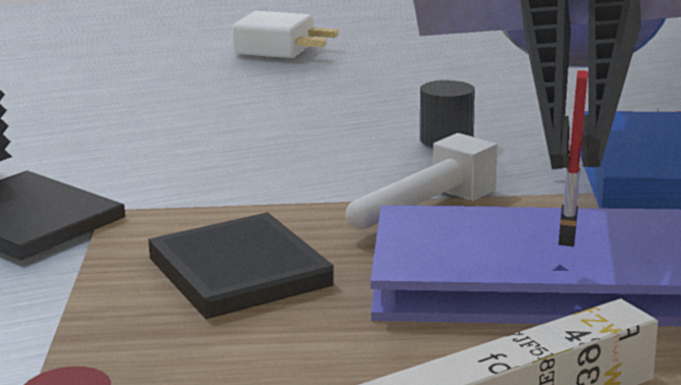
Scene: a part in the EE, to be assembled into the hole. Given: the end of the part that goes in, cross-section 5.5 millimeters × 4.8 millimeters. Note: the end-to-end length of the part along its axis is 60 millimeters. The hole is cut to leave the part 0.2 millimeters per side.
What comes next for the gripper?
Swing the part's rear end 2° to the left, pivoting on its leading end. Roll it 8° anticlockwise, as seen from its rear end. Shift the part 1.5 mm to the left and 3.0 mm further from the camera. Then push it straight in.
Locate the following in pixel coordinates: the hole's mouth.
(560, 268)
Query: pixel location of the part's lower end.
(566, 244)
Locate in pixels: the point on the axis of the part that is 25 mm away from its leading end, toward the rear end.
(572, 175)
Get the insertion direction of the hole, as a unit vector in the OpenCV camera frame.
[0.00, 0.94, 0.34]
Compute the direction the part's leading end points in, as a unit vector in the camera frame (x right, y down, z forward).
[-0.04, 0.94, 0.35]
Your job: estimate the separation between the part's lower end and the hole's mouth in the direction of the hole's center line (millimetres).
10.6 mm
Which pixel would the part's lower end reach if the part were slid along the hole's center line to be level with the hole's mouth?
(564, 272)
